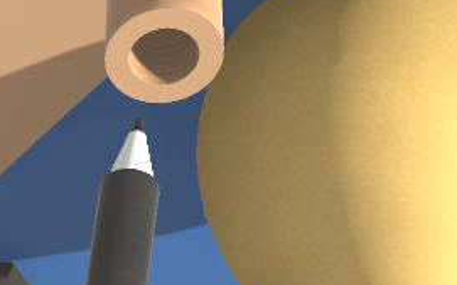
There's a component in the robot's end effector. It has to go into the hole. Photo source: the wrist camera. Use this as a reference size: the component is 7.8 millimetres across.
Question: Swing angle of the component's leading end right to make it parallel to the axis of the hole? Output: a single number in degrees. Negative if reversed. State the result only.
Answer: -5.5

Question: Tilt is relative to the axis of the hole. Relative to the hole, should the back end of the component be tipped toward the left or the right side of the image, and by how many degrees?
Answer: Toward the right side, 5.5 degrees

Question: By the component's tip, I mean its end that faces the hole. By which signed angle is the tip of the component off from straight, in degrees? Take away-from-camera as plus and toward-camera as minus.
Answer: -5.3°

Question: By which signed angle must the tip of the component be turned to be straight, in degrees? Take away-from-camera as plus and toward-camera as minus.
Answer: +5.3°

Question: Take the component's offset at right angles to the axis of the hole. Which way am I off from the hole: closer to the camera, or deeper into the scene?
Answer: Deeper into the scene.

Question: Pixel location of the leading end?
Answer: (139, 119)

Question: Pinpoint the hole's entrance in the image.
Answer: (163, 57)

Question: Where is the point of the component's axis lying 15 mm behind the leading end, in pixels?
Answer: (127, 204)

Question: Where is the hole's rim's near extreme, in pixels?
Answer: (164, 28)

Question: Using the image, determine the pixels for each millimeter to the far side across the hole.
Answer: 5.9

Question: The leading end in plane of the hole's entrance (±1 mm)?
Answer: no

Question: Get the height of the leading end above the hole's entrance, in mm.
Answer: 8.8

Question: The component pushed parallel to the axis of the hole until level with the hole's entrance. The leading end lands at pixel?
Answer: (139, 77)
